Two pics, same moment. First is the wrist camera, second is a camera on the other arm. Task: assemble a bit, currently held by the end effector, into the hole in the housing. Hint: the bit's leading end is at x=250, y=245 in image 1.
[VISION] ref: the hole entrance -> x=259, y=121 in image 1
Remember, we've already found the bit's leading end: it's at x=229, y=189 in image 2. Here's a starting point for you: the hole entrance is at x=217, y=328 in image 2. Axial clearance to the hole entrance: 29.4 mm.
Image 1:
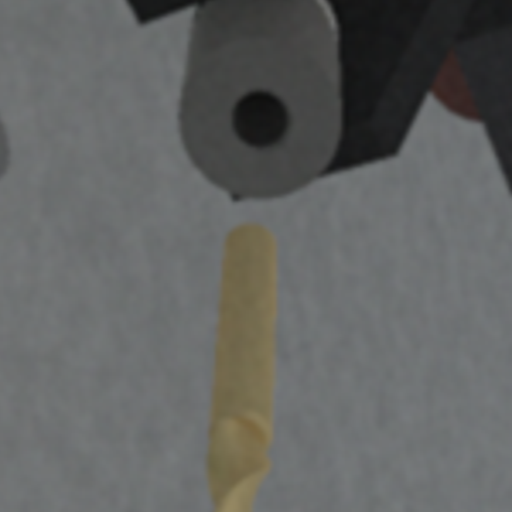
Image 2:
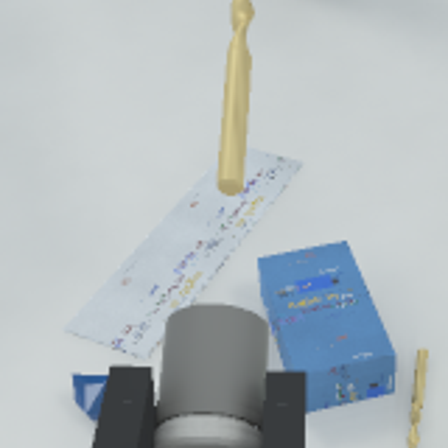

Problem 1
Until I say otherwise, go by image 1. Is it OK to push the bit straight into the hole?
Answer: Yes. It's lined up and straight, so guide it straight in.
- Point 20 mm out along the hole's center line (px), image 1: x=255, y=203
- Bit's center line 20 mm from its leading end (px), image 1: x=244, y=355
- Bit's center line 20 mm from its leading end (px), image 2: x=235, y=105
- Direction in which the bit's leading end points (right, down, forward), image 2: [-0.01, 0.89, -0.45]
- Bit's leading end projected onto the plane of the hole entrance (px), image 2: x=219, y=329
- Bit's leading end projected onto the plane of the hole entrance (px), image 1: x=257, y=119
